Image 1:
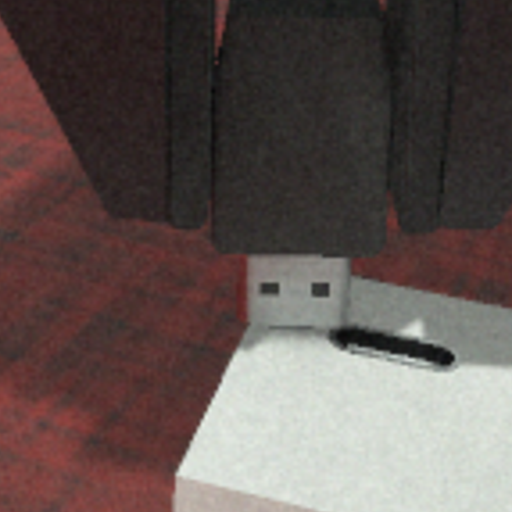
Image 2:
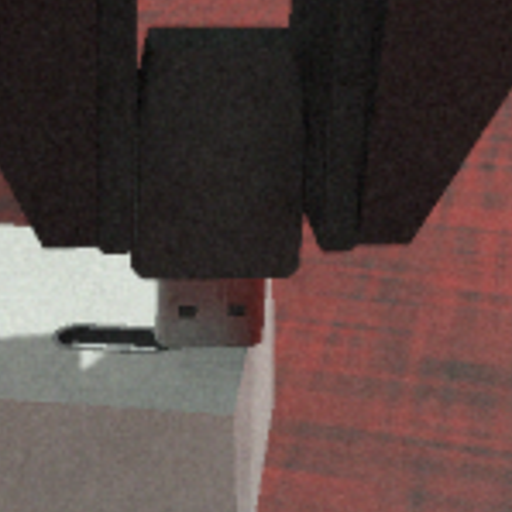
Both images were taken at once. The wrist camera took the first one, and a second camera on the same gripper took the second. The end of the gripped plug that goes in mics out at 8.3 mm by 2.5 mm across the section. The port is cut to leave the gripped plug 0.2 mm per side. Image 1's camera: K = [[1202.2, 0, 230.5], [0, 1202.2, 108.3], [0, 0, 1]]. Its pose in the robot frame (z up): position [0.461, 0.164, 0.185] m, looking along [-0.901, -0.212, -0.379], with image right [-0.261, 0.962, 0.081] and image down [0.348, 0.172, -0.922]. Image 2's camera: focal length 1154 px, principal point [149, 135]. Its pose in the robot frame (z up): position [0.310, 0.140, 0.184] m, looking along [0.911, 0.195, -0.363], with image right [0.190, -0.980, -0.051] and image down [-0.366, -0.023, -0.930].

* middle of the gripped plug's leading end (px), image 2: [209, 340]
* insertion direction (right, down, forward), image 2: [0.05, 0.93, 0.36]
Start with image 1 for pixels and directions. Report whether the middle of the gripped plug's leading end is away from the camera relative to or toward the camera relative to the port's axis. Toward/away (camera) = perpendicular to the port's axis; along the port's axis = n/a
away
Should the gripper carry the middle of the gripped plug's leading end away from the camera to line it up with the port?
no
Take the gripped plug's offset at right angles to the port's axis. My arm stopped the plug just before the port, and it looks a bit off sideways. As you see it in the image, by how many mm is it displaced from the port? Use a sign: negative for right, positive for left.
+7.6 mm
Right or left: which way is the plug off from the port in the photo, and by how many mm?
Left, 7.6 mm
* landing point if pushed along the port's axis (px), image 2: [209, 345]
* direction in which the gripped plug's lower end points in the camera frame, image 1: [-0.02, 0.93, 0.37]
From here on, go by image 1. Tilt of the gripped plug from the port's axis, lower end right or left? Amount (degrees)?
right, 4°
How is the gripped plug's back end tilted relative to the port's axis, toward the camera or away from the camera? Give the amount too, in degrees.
0°
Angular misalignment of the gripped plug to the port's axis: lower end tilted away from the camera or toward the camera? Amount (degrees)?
0°
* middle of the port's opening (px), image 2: [112, 338]
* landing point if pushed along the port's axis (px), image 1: [292, 324]
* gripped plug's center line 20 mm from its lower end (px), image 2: [218, 94]
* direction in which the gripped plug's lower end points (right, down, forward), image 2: [-0.02, 0.93, 0.37]
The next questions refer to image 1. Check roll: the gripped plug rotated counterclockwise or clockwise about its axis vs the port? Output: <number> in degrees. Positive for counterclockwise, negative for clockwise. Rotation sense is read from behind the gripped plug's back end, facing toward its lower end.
14
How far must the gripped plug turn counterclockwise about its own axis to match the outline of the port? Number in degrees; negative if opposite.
-14
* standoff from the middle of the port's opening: 0.0004 m
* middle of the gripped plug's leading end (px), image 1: [292, 320]
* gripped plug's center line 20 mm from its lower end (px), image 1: [302, 64]
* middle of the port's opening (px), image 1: [394, 347]
